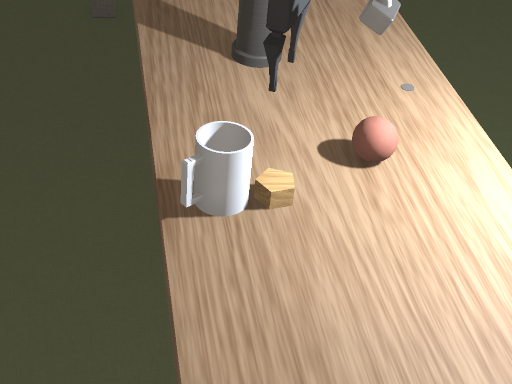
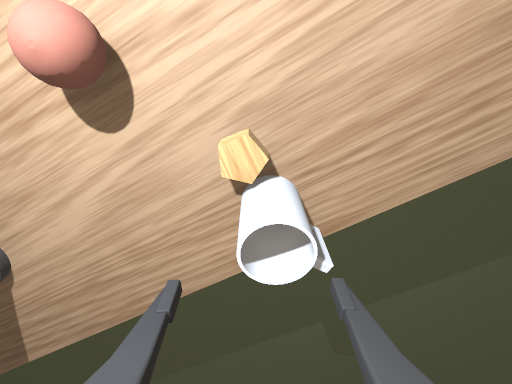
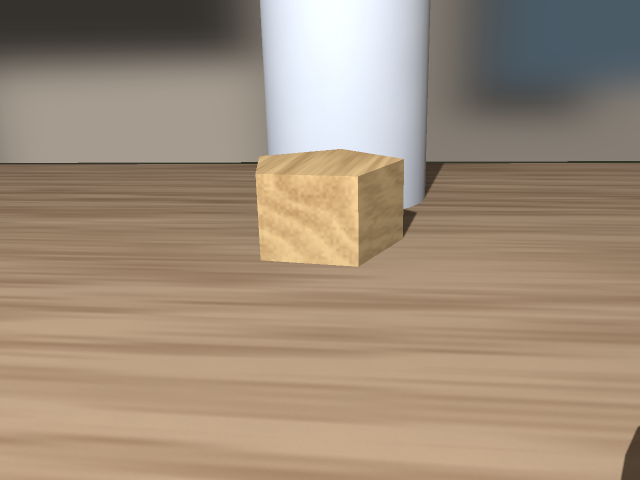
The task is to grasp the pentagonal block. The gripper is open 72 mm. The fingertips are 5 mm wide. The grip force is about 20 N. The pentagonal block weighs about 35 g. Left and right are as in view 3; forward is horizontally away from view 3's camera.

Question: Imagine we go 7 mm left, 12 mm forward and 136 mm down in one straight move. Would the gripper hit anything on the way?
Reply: No
